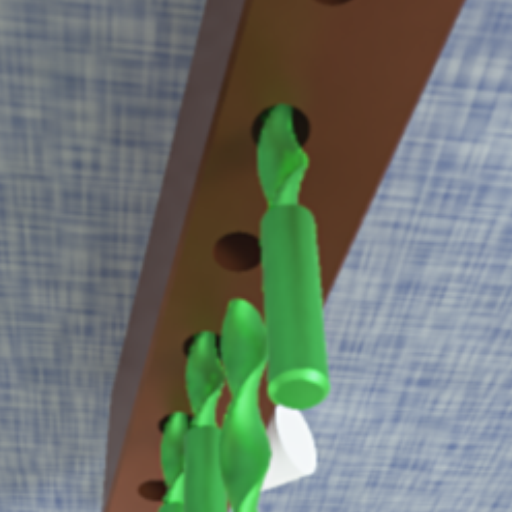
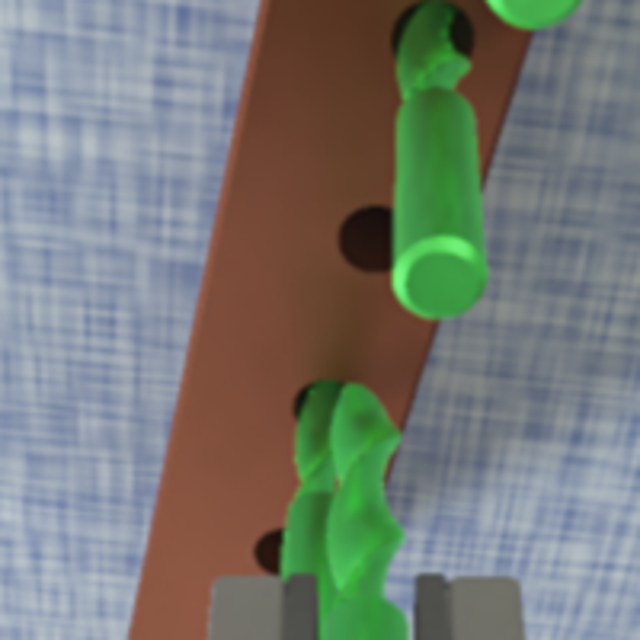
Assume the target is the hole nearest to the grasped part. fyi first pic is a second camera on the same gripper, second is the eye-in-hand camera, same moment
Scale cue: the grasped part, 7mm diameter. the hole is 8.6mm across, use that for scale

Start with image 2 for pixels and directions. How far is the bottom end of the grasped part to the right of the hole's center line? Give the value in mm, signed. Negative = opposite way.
-0.3

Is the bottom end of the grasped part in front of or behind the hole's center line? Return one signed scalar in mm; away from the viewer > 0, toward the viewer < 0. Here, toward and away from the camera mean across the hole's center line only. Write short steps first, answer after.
Image 2: leading end at (366, 409), hole at (376, 240)
Image 1: leading end at (246, 313), hole at (239, 252)
Let g be the gap along the axis, d the offset away from image 2's camera, and s the offset to the right in image 2
s ≈ -0.3 mm
In image 2 it looks 17.1 mm out along the axis: 0.47 g + 0.88 d = 17.1
In image 1 it looks 8.5 mm out along the axis: 0.66 g - 0.75 d - 0.05 s = 8.5
Solving: g = 21.7 mm, d = 7.8 mm
Answer: 7.8

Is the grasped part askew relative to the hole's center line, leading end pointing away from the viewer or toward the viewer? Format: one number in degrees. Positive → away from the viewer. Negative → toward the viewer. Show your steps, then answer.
Leading end at (366, 409)
30 mm back along its center line: (366, 581)
If it were straight, that would be at (358, 608)
The difference has a component of 26.1 px toward the viewer
At about 8.79 px/mm, that's 26.1 / 8.79 = 3.0 mm
Its rear end leans asin(3.0 / 30) = 6° that way, so its leading end points away from the viewer
Answer: 6
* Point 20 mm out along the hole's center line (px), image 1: (241, 343)
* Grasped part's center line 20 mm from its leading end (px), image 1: (245, 432)
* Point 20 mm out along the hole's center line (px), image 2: (372, 335)
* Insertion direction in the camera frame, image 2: [0.02, -0.60, 0.80]
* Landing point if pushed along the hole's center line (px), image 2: (370, 301)
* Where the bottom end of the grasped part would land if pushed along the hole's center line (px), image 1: (243, 213)
